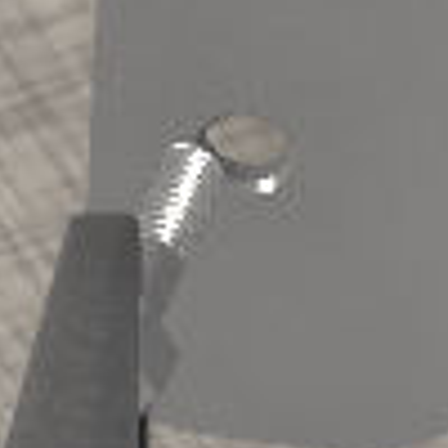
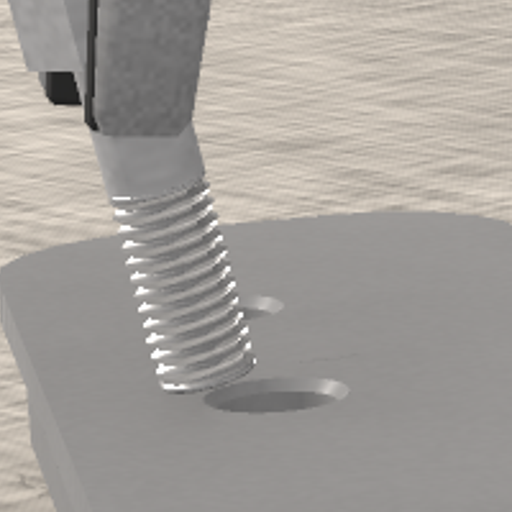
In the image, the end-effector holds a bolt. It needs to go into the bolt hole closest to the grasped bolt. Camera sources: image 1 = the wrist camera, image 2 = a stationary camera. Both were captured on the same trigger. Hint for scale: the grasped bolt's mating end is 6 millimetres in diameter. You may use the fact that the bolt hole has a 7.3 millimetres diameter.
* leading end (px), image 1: [193, 168]
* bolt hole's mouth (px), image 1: [244, 154]
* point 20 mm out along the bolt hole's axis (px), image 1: [218, 321]
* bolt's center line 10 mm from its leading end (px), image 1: [155, 247]
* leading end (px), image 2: [208, 376]
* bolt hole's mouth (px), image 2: [276, 394]
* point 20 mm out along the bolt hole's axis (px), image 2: [253, 56]
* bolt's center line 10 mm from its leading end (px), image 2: [165, 214]
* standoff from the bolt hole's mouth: 1.7 mm
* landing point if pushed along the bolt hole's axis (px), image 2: [210, 404]
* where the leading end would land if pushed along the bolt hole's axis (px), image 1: [196, 155]
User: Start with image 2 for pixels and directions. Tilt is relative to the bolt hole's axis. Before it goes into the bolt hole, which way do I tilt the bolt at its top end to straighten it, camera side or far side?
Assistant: Far side
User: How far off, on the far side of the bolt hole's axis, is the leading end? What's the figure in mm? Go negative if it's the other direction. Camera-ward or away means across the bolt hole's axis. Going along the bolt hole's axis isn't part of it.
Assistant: -1.4
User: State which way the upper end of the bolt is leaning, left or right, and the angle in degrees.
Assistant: Left, 11 degrees
